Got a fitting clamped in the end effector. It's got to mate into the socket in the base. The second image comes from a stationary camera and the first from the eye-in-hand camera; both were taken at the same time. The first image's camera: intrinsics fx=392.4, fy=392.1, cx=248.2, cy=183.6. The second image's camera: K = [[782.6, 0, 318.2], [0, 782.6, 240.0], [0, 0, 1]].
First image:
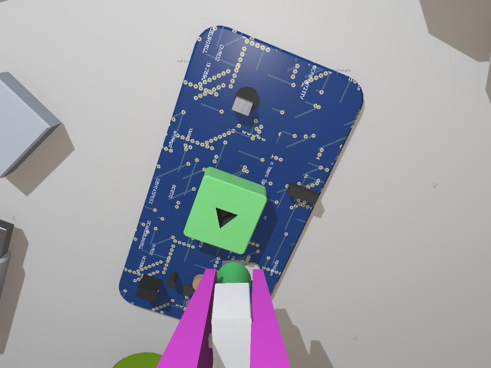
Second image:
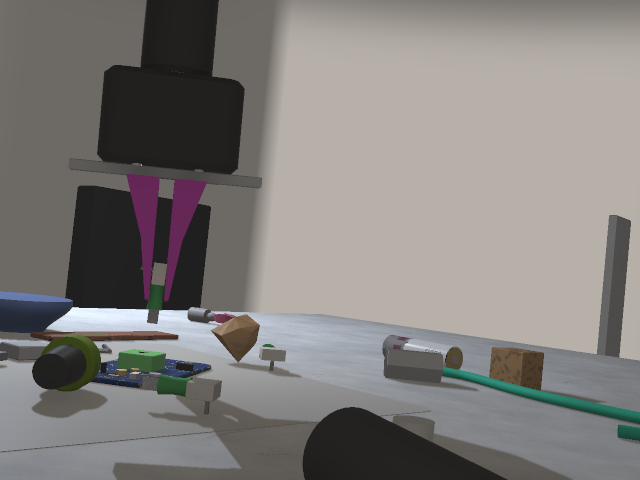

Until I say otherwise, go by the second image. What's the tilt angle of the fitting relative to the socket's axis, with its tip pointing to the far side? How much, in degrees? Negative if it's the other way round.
-3

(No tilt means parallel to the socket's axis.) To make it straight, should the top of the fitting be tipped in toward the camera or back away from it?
It should be tipped 3 degrees in toward the camera.

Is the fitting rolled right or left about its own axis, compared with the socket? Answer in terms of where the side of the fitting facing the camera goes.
right

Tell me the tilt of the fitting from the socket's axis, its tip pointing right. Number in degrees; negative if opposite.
-2

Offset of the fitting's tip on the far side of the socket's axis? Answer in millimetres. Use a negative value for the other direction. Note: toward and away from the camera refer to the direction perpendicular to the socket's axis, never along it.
-6.5
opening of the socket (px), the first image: (224,217)
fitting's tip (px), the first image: (233,265)
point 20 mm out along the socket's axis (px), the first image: (219,249)
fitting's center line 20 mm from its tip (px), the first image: (233,309)
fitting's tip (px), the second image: (152,323)
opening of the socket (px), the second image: (142,352)
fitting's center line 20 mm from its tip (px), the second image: (157,288)
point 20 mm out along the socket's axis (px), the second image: (146,318)
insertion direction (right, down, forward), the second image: [-0.10, 0.99, -0.04]
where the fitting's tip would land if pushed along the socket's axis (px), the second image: (148,354)
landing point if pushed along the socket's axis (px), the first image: (235,235)

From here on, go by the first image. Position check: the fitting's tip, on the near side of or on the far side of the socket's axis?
far side

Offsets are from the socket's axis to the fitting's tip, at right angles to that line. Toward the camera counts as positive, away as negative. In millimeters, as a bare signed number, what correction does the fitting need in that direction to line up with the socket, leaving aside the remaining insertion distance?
6.0
